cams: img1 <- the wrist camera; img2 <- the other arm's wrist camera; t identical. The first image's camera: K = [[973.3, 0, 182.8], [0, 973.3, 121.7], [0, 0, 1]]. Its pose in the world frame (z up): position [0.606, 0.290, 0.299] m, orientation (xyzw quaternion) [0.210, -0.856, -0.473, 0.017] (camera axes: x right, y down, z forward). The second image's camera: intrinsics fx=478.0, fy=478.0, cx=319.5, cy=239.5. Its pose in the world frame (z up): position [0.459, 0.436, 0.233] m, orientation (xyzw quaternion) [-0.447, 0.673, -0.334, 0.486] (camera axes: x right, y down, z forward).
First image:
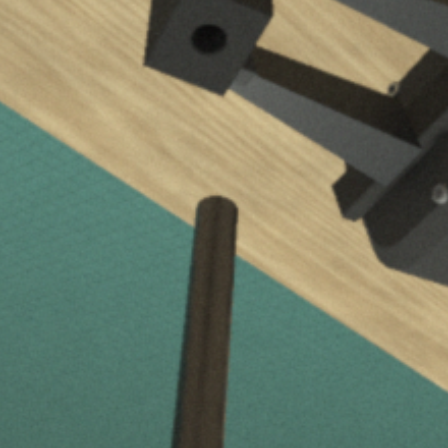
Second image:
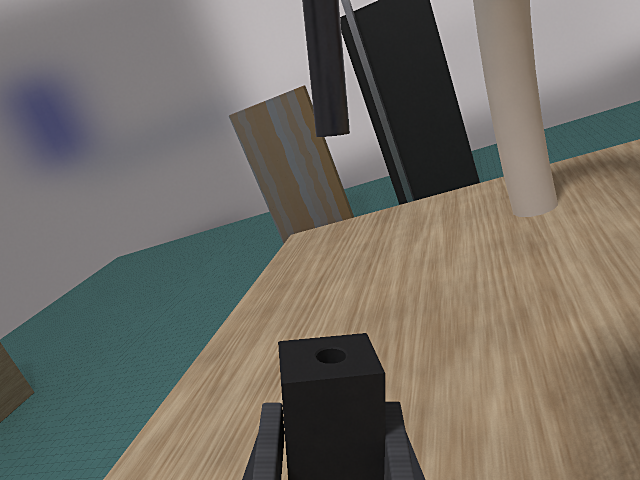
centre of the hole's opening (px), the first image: (209,39)
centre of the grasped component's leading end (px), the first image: (217,210)
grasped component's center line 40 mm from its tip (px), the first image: (199,425)
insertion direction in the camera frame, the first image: [0.04, -0.62, 0.78]
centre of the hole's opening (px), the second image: (331,354)
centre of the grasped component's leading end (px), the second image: (332,135)
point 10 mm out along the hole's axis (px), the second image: (329,317)
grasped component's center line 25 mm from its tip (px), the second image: (320,4)
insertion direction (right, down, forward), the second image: [0.04, 0.96, 0.28]
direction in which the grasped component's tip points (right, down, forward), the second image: [0.10, 0.96, 0.27]
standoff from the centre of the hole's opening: 52.1 mm
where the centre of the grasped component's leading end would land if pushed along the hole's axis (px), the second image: (340,357)
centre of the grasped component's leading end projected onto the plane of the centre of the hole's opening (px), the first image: (220,35)

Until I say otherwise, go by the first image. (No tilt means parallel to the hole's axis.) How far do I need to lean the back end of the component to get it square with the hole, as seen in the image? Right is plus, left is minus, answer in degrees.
3°

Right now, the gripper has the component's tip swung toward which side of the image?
Right

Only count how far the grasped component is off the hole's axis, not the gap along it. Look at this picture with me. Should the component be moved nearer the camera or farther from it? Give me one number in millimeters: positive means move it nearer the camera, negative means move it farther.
-1.0 mm

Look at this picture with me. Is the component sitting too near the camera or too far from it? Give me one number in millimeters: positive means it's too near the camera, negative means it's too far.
+1.0 mm

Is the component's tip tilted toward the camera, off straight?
Yes.

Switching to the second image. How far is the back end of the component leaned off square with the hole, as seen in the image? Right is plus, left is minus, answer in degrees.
-4°

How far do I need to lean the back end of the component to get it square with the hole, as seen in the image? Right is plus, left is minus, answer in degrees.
4°
